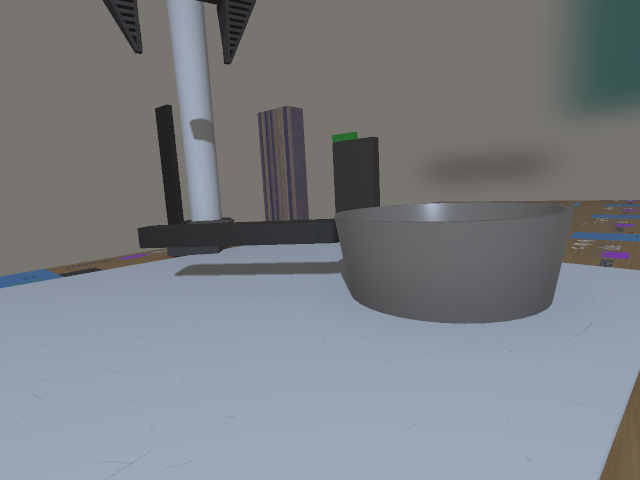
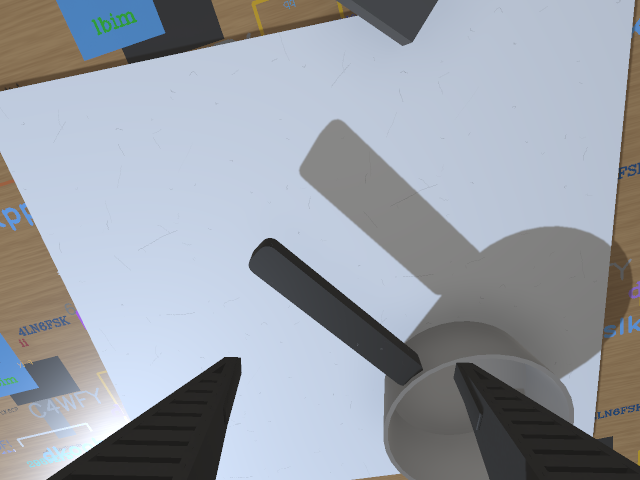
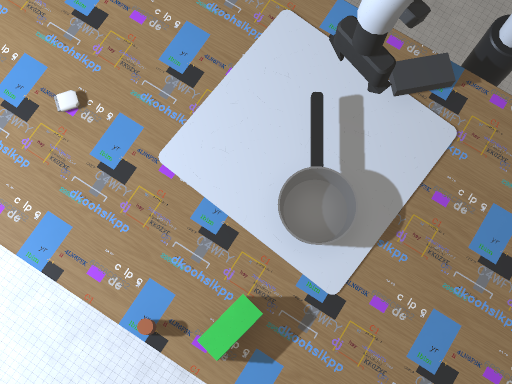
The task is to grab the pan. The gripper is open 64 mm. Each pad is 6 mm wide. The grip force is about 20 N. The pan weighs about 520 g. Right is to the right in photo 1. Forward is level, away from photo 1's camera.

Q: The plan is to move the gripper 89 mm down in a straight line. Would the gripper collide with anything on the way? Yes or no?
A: No
